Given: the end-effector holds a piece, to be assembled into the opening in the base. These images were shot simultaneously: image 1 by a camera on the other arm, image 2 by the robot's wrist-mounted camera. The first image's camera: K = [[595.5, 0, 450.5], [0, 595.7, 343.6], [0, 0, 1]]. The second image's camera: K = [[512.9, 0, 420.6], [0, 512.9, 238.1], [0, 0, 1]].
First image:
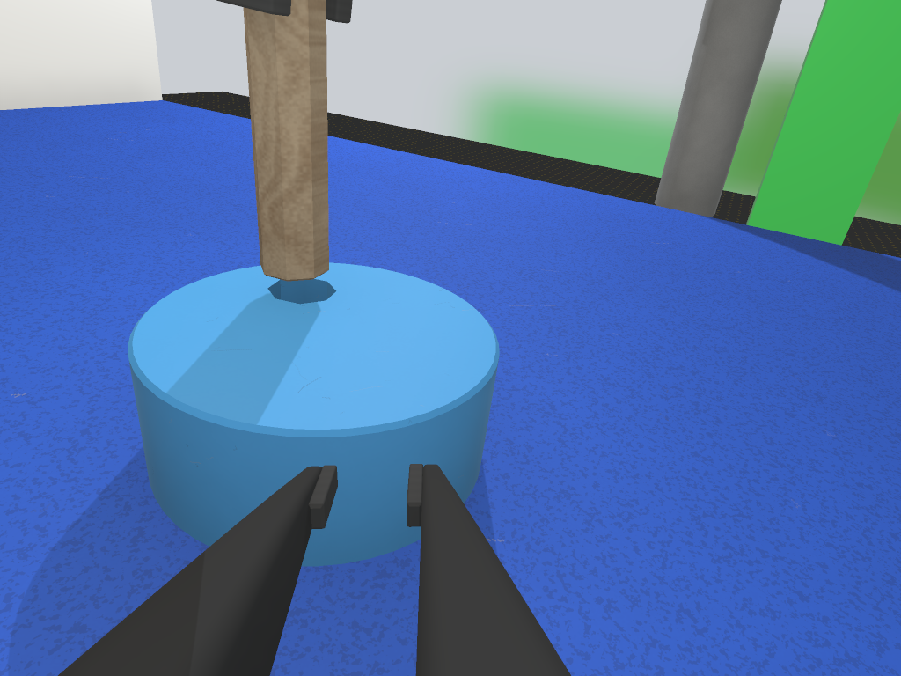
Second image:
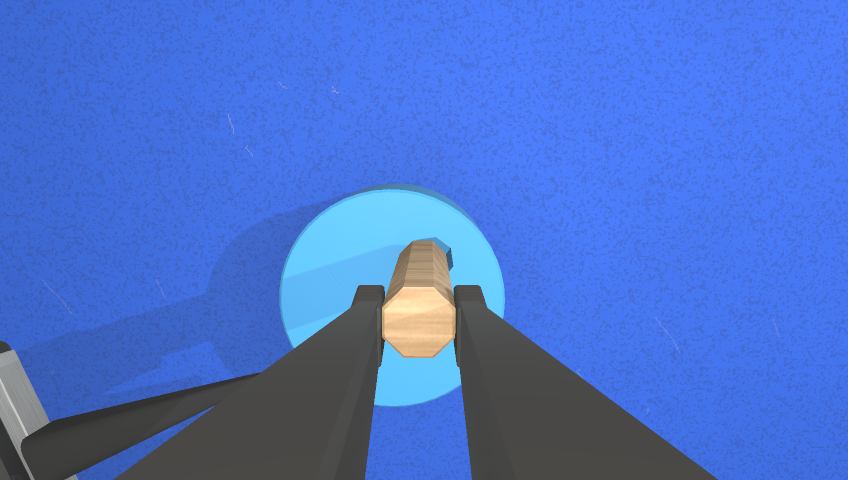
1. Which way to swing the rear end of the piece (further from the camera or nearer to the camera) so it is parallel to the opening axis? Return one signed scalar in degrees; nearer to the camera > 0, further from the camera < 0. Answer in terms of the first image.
1
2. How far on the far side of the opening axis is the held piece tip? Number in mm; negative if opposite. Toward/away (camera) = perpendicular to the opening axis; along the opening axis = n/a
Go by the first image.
-2.0
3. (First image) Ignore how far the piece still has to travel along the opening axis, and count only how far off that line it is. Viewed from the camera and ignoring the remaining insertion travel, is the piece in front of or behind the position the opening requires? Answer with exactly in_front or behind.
in_front
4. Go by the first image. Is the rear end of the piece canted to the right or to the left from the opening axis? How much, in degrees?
1° left
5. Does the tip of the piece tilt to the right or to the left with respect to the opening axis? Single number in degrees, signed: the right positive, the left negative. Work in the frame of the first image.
1
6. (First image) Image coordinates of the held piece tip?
[295, 269]
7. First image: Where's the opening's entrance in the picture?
[302, 289]
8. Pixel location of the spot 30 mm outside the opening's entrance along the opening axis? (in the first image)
[301, 188]
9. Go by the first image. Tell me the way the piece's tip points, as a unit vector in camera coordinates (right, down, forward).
[-0.09, 0.88, 0.47]
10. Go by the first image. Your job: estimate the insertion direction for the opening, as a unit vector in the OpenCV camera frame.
[-0.11, 0.88, 0.47]
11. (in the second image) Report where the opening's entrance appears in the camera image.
[429, 260]
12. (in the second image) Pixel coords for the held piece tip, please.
[422, 262]
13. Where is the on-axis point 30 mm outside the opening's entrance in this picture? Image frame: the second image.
[430, 278]
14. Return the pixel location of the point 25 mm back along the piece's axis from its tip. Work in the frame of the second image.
[421, 276]
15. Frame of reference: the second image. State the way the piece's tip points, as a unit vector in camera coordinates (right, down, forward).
[0.02, -0.15, 0.99]
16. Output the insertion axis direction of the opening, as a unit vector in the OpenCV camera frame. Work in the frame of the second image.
[0.01, -0.17, 0.99]
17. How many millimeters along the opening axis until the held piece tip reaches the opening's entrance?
7.1 mm
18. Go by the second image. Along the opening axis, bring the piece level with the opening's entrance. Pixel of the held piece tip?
[422, 259]
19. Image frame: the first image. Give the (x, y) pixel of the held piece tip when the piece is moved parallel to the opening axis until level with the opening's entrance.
[295, 292]
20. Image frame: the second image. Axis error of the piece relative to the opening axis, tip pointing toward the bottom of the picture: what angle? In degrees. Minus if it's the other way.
1
